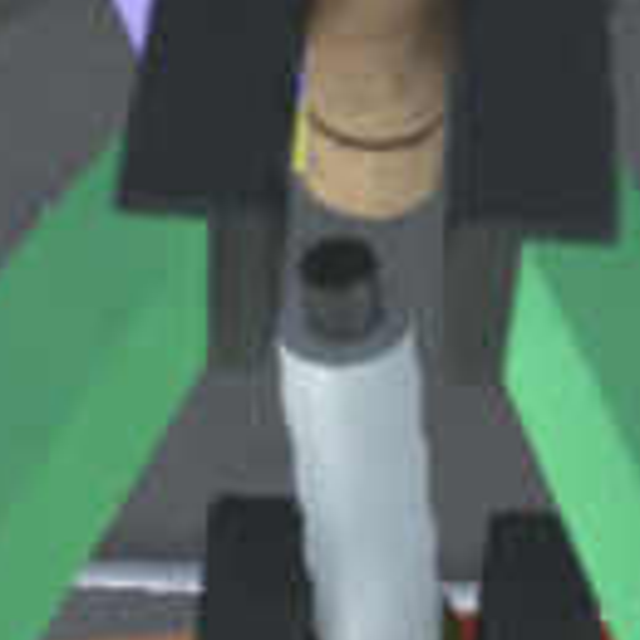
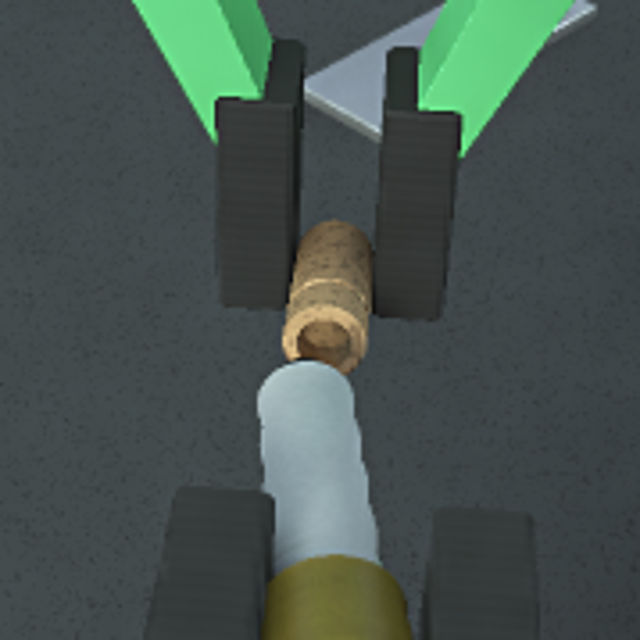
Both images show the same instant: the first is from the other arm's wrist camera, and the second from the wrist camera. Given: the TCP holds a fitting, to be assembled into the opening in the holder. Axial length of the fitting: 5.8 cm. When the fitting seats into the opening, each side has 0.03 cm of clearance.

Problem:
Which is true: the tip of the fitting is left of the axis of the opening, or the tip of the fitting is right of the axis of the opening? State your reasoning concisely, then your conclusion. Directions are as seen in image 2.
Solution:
Tip at [302, 378], opening at [324, 344]
Gap along the axis ≈ 8.3 mm
Pushed straight in, it lands at [308, 341]
Its miss has a component of 16.4 px left
Scale that way ≈ 8.82 px/mm
Offset = 16.4 / 8.82 = 1.9 mm
Answer: Left
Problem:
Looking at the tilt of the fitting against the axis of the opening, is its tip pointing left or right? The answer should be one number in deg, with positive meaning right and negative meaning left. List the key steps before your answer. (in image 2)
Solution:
Tip at [302, 378]
30 mm back along its center line: [322, 543]
If it were straight, that would be at [279, 545]
The difference has a component of 43.1 px right
At about 10.85 px/mm, that's 43.1 / 10.85 = 4.0 mm
Its back end leans asin(4.0 / 30) = 8° that way, so its tip points left
Answer: -8
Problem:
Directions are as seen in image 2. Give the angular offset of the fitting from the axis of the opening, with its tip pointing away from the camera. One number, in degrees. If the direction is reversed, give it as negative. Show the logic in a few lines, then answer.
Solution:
If it were straight, the fitting would be seen about 31° from end-on
It's seen about 31° from end-on
Its back end leans 31 - 31 = 0°
Answer: 0
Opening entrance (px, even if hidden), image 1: [369, 173]
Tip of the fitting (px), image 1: [337, 263]
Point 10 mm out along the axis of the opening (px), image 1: [362, 279]
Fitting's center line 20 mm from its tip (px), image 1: [360, 460]
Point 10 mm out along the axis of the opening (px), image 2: [318, 389]
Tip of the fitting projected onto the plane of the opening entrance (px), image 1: [342, 174]
